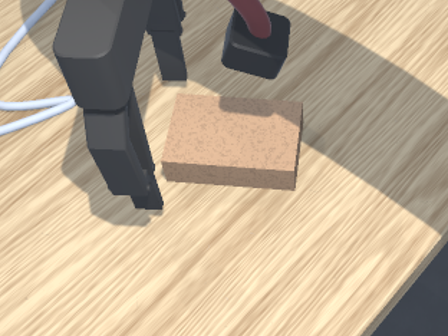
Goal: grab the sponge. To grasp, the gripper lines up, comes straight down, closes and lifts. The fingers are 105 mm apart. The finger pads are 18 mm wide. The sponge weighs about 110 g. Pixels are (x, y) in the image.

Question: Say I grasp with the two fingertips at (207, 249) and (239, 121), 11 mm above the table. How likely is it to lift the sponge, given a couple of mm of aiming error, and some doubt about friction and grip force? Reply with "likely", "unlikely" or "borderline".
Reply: unlikely
